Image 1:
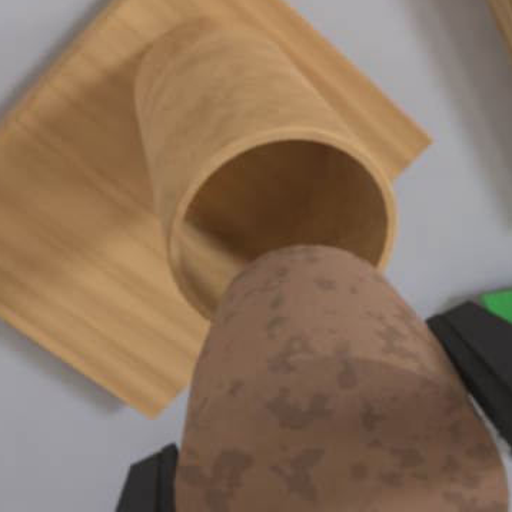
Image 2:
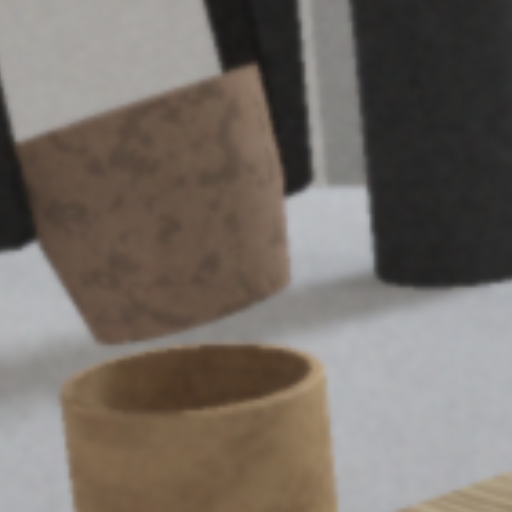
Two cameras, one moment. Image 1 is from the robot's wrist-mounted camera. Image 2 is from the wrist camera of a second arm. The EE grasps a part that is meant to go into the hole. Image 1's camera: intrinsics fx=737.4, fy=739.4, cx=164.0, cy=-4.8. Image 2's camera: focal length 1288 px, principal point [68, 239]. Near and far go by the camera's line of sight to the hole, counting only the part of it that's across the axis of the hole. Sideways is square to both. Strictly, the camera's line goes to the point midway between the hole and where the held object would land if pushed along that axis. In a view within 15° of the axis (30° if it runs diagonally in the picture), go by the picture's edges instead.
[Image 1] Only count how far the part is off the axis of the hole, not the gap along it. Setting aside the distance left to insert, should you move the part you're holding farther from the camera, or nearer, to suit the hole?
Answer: Nearer
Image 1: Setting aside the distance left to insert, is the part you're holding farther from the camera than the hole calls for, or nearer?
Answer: Farther
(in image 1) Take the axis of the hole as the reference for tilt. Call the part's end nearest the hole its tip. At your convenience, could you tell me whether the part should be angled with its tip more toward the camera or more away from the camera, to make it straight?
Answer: Toward
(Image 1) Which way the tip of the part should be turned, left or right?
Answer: It should be turned to the left.
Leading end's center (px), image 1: [309, 330]
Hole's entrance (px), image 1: [285, 238]
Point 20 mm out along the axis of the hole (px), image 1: [338, 346]
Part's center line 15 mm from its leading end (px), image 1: [326, 428]
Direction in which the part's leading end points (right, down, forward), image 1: [0.08, -0.21, 0.97]
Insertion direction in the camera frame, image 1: [-0.12, -0.25, 0.96]
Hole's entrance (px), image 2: [190, 375]
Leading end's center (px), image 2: [192, 307]
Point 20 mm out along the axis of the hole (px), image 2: [171, 207]
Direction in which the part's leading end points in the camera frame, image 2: [0.32, 0.94, 0.10]
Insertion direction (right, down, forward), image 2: [0.12, 0.98, 0.15]
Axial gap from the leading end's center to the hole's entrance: 10 mm
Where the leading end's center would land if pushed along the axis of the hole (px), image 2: [201, 390]
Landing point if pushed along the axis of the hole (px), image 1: [287, 281]
